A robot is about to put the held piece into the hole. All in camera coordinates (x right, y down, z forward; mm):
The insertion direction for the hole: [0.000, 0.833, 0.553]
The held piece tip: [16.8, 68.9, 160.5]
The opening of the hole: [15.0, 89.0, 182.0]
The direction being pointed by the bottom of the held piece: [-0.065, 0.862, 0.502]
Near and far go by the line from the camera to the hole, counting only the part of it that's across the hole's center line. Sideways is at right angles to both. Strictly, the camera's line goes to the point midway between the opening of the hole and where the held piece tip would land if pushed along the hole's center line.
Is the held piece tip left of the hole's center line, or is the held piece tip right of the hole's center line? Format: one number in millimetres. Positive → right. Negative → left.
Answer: 3

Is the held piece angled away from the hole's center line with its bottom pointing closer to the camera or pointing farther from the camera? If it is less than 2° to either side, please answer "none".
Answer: Closer

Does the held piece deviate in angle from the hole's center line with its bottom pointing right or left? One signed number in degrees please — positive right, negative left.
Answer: -3.1

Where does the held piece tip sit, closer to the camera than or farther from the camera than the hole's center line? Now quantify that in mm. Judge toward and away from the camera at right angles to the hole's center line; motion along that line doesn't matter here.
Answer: Closer, 6 mm
